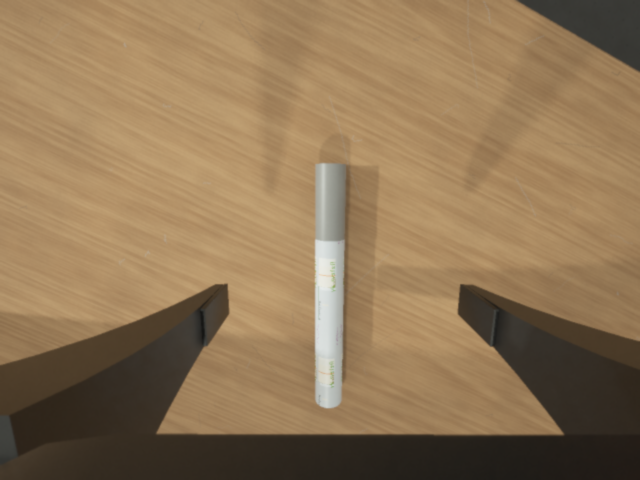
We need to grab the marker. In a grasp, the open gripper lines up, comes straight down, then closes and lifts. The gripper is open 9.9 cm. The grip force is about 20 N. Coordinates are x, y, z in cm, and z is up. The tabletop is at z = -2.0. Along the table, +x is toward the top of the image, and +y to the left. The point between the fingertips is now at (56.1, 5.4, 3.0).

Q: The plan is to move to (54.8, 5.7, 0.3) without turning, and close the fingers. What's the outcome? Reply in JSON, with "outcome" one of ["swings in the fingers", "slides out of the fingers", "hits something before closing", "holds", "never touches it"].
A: {"outcome": "never touches it"}
